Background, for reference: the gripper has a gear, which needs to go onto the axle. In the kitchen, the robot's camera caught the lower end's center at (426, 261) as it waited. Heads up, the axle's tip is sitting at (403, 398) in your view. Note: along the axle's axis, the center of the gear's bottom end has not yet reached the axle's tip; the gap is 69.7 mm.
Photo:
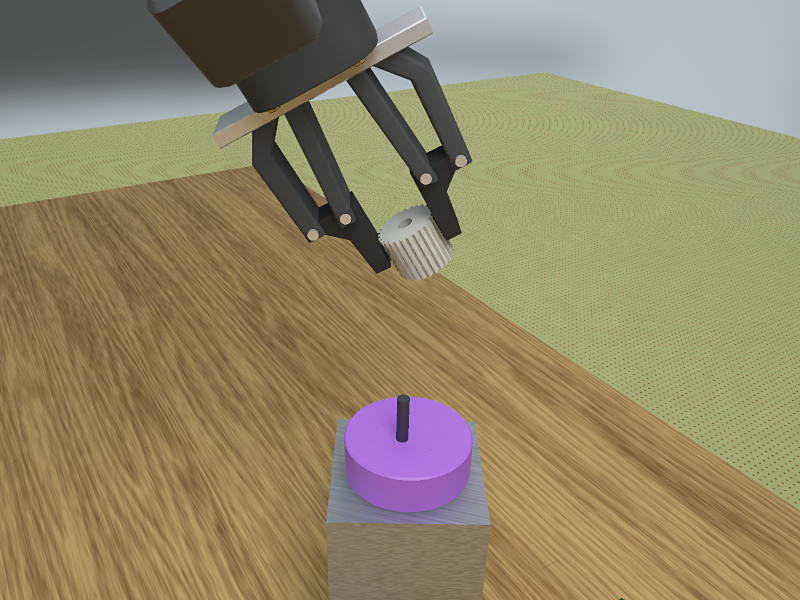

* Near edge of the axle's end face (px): (403, 402)
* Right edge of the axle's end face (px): (409, 398)
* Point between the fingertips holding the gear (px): (417, 246)
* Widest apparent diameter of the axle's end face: 13 px
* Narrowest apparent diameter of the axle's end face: 8 px
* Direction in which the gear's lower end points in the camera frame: [0.46, 0.73, 0.51]
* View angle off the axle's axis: 54 degrees
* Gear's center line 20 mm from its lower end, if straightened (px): (428, 218)
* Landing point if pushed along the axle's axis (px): (420, 391)
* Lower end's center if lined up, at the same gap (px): (407, 266)
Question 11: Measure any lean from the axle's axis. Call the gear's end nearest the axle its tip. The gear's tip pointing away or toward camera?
away
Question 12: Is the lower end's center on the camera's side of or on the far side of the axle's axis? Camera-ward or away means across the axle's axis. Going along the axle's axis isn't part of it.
Far side
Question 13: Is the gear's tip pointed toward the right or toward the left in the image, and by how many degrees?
Toward the right, 28°
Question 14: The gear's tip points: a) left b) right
b
